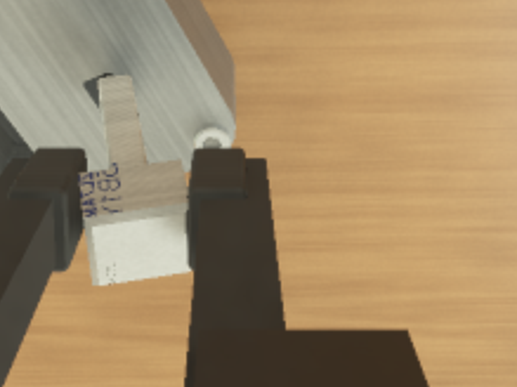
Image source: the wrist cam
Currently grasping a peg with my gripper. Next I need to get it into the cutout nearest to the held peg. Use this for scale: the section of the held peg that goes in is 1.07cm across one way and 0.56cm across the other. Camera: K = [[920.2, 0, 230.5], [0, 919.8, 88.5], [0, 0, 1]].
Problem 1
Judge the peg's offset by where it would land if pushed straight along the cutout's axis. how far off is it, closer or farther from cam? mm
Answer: closer, 3.6 mm
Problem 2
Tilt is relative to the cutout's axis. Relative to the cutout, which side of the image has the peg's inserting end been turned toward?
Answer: Left
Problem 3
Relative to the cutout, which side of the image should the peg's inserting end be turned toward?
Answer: Right
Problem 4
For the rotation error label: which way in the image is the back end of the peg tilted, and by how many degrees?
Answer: Right, 12°
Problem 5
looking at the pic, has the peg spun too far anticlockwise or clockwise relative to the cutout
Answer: clockwise
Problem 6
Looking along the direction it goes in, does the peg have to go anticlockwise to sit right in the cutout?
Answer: Yes
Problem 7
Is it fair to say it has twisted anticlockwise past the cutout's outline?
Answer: No
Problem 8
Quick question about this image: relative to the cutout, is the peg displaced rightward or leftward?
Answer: It's displaced rightward.
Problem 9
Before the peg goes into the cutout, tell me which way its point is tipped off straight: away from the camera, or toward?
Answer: Toward
